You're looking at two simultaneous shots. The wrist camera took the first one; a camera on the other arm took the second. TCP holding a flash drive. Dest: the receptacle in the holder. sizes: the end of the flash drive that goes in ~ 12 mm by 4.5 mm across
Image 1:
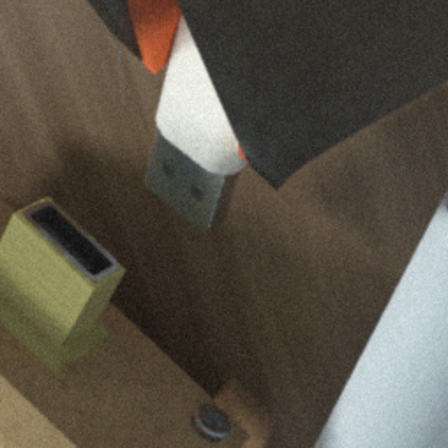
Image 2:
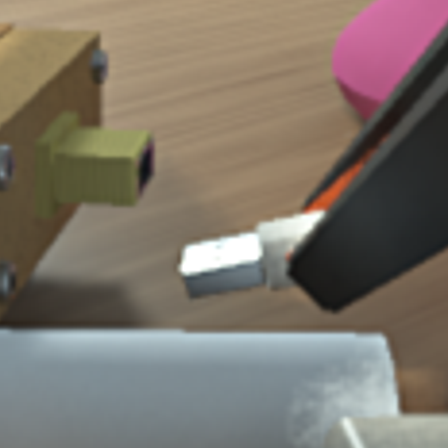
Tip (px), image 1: (183, 203)
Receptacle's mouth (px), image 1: (71, 240)
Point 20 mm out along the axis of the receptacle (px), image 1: (129, 131)
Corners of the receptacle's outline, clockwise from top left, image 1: (28, 215), (50, 204), (114, 264), (93, 277)
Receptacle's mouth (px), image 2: (145, 168)
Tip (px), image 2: (187, 273)
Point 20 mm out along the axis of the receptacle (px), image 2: (271, 176)
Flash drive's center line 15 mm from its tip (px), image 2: (282, 253)
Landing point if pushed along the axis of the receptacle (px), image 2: (138, 269)
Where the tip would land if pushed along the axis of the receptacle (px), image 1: (161, 240)
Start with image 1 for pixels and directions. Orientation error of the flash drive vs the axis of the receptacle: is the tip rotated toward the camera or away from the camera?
Away
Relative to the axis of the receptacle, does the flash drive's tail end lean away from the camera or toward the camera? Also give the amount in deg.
Toward, 11 deg
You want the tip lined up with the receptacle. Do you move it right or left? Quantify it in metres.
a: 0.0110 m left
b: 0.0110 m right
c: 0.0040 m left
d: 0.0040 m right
a
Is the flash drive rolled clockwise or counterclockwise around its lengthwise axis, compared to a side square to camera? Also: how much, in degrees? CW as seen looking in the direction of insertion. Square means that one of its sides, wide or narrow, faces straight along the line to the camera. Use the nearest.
Clockwise, 27 deg
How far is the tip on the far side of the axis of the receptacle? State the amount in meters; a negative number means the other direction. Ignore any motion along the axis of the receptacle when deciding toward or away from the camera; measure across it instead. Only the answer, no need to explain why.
0.0113
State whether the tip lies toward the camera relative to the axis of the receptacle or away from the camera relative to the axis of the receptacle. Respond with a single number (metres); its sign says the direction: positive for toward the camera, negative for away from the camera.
-0.0113
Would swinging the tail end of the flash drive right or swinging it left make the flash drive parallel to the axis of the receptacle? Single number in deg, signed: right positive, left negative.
11
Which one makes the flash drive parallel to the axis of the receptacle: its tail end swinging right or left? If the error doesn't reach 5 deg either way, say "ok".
Right
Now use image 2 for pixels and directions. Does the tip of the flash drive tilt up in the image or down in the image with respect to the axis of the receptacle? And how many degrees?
Down, 16 deg
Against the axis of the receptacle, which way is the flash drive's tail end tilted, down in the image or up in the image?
Up
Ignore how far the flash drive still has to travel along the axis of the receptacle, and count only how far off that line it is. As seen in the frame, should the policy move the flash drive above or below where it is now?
Above
